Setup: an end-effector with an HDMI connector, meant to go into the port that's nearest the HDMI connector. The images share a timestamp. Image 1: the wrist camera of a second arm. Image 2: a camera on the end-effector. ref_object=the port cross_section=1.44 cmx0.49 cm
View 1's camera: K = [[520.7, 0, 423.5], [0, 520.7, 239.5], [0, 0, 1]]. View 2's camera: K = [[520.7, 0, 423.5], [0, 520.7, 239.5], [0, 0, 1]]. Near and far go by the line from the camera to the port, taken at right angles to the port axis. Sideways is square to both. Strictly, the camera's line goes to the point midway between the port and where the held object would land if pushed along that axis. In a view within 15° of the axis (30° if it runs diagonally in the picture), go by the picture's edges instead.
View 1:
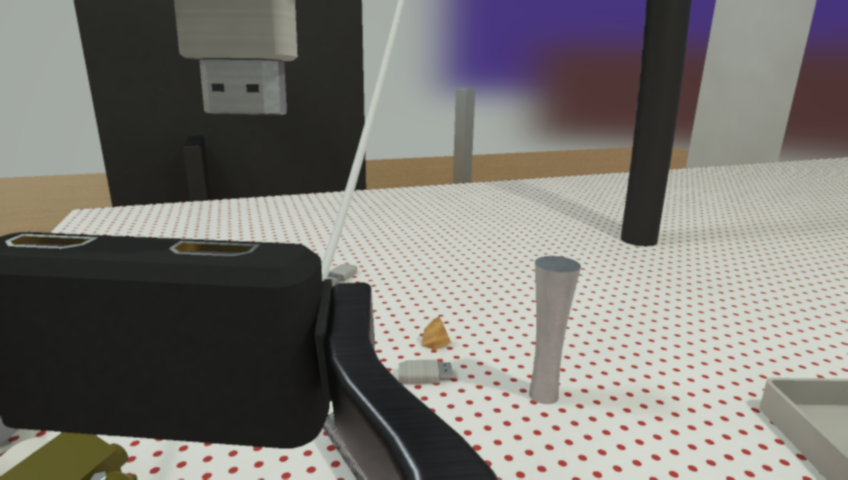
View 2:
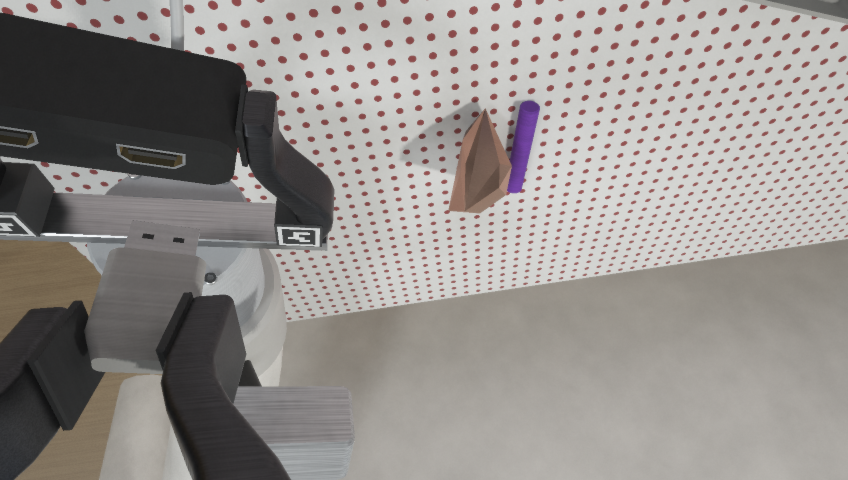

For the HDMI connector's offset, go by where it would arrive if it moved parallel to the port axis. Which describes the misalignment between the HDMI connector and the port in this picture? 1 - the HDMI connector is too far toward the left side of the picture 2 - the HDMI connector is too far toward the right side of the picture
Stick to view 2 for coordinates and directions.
2
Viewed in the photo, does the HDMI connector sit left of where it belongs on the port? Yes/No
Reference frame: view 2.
No
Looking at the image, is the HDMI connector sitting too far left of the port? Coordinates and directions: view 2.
No
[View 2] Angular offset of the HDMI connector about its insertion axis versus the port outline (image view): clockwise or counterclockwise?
clockwise
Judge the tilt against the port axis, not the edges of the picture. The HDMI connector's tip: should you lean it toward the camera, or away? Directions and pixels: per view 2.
toward
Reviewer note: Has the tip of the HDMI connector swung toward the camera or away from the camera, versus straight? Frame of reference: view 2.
The tip has swung 4° away from the camera.
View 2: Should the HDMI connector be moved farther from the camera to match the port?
Yes
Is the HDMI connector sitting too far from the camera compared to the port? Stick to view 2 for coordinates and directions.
No
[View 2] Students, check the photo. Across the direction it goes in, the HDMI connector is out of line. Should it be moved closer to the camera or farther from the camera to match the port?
Farther
